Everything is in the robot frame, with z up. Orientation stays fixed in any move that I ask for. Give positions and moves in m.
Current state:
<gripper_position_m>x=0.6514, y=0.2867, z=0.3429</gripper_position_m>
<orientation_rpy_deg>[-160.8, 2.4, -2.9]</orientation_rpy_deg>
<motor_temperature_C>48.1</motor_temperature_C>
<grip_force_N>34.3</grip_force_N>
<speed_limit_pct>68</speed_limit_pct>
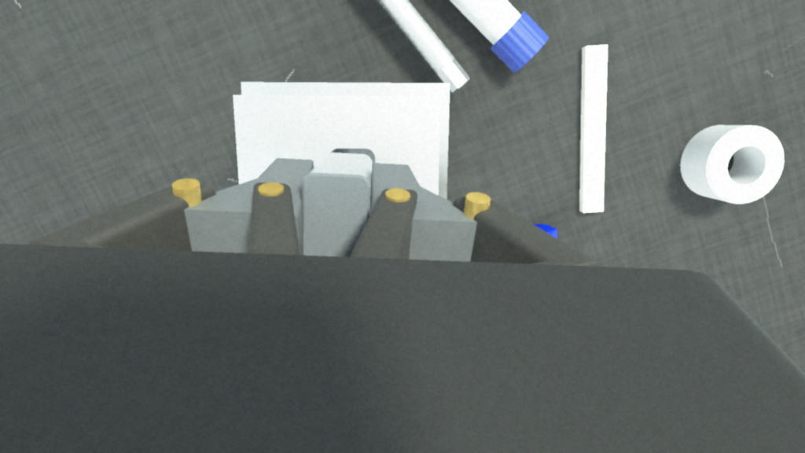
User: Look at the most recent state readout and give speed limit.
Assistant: 68%

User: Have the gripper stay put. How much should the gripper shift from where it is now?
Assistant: x=0.0000, y=0.0000, z=0.0000
